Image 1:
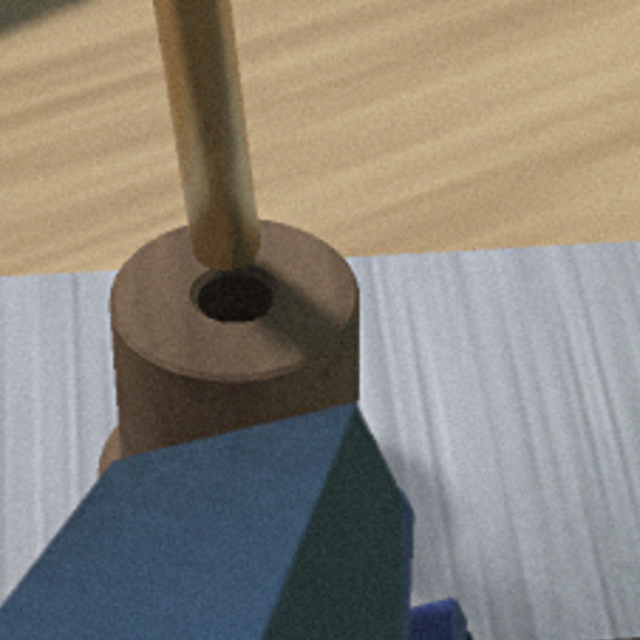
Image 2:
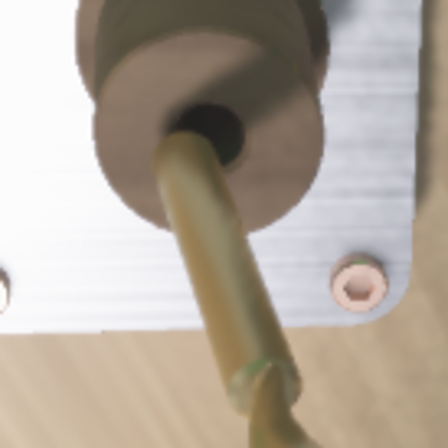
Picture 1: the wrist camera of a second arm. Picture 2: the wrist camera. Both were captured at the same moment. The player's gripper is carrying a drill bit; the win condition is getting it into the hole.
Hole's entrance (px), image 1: (235, 293)
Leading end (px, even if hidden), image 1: (226, 249)
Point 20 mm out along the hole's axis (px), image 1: (228, 86)
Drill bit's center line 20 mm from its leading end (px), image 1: (201, 68)
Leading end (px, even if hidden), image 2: (182, 157)
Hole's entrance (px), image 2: (210, 139)
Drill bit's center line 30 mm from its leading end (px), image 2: (257, 368)
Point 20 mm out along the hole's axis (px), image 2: (218, 254)
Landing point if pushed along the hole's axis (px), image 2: (181, 144)
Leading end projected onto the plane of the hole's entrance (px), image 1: (227, 273)

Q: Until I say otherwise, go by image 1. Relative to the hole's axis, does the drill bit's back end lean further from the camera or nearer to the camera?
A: Nearer

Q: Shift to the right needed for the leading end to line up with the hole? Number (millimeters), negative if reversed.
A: 0.5

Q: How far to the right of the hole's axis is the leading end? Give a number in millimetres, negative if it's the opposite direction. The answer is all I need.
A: -0.5

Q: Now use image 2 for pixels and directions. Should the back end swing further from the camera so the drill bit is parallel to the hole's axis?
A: No
